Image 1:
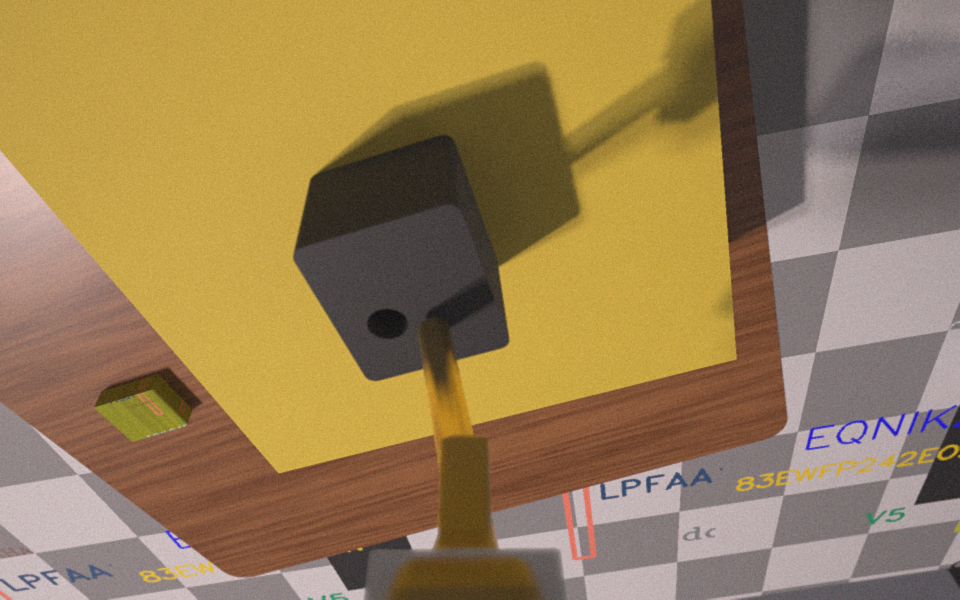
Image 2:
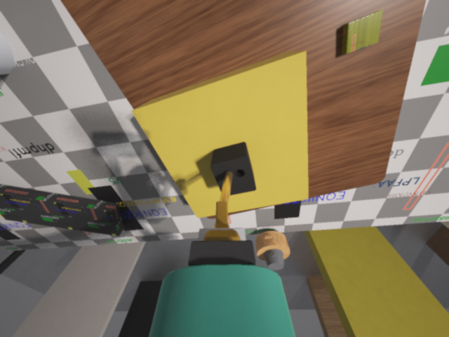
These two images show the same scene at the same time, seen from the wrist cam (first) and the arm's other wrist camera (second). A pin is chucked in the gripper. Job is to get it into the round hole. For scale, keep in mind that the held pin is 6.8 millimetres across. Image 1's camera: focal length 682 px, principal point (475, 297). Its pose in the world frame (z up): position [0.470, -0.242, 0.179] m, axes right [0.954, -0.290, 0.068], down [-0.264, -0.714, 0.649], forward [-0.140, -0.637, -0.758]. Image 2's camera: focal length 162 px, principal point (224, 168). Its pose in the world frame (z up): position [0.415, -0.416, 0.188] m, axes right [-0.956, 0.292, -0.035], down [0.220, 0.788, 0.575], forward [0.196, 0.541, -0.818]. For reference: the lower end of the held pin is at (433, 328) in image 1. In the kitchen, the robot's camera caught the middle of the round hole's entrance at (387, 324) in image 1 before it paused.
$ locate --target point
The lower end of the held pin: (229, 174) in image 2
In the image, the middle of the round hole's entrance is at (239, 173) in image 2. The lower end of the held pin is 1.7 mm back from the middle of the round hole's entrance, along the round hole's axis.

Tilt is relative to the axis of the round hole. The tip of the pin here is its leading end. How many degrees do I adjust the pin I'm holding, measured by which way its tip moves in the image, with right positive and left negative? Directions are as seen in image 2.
-6°

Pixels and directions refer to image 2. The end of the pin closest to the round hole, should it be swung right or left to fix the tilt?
It should be swung left.

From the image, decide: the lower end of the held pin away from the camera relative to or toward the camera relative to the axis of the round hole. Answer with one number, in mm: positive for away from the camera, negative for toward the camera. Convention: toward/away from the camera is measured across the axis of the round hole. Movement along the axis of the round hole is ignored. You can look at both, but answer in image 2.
-0.8

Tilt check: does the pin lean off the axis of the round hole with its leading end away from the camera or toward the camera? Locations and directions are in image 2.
toward

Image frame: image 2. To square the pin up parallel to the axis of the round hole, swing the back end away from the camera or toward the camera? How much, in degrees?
4° toward
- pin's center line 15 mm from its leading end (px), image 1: (442, 377)
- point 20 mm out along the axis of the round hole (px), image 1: (384, 396)
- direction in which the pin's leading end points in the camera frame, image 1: [-0.17, -0.59, 0.79]
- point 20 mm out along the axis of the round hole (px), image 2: (240, 188)
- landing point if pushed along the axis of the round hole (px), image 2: (229, 172)
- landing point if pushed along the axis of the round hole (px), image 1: (433, 323)
